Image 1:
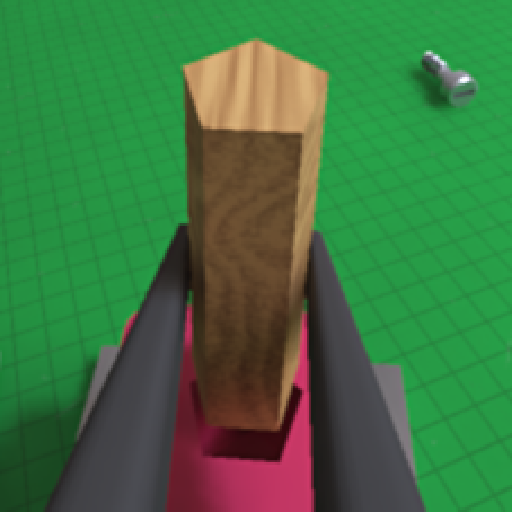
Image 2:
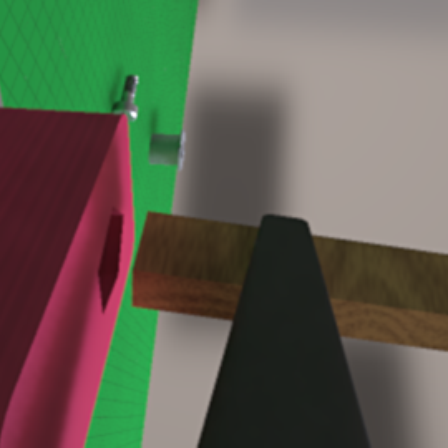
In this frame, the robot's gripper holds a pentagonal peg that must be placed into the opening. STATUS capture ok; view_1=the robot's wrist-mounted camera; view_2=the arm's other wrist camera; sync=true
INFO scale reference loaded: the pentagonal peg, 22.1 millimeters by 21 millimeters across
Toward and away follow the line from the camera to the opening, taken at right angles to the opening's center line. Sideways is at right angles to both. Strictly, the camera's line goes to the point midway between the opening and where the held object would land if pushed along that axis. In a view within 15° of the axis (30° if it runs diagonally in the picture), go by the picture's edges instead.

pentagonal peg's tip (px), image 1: x=244, y=378
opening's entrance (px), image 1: x=244, y=405
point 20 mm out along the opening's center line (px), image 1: x=241, y=341
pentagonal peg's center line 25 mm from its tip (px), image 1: x=247, y=301
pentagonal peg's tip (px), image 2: x=143, y=253
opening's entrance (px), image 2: x=111, y=255
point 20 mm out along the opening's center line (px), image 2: x=195, y=259
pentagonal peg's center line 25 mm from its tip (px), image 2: x=244, y=268
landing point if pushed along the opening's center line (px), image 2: x=113, y=252
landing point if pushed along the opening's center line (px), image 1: x=245, y=400

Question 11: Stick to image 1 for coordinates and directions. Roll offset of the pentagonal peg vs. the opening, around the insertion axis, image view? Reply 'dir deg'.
ccw 2

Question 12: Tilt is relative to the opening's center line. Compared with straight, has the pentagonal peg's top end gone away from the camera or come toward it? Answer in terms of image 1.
Toward

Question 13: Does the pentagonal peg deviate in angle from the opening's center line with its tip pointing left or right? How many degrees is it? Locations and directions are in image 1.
left, 3°

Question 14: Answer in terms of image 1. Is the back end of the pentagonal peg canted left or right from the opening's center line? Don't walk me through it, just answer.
right
